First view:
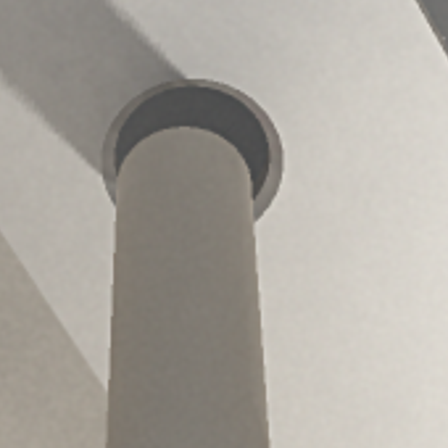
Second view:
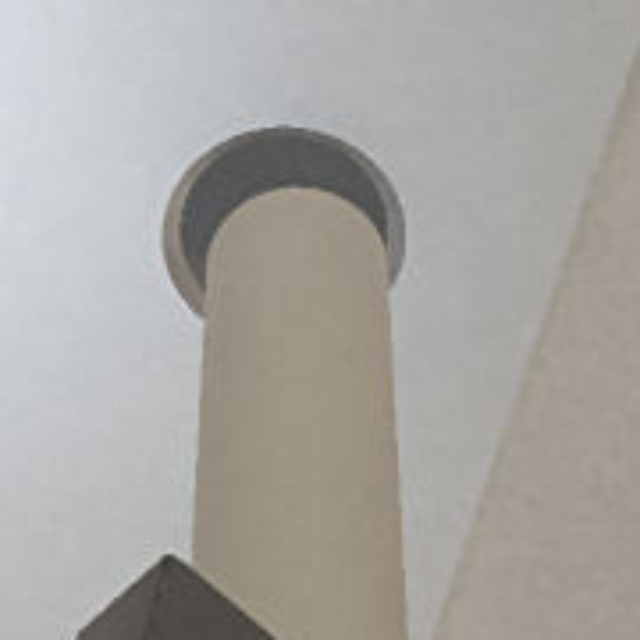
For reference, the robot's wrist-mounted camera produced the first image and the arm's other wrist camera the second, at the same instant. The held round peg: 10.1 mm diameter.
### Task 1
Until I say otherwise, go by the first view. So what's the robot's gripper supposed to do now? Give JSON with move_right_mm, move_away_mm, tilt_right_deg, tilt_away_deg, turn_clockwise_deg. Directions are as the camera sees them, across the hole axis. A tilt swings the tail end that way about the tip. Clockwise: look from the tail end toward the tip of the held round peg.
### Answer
{"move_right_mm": 0.6, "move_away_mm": -0.4, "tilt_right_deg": 0, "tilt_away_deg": 0, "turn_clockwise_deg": 0}

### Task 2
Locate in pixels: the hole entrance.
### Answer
(192,163)

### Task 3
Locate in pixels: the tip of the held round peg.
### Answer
(184,188)

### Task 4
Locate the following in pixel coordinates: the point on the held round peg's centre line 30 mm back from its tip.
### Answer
(187,385)

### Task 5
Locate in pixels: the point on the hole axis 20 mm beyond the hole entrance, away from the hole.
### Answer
(193,282)

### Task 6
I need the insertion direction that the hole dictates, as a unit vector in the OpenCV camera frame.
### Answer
[0.02, -0.42, 0.91]

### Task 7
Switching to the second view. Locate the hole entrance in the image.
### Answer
(283,238)

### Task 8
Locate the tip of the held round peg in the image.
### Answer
(297,269)

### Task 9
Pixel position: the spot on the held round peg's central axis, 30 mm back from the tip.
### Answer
(297,541)

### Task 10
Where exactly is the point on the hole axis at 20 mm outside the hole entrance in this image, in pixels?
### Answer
(283,405)

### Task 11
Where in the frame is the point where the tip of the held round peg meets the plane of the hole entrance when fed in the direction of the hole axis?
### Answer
(296,241)

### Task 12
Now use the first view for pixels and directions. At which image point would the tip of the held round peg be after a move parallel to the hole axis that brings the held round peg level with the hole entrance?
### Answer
(184,168)
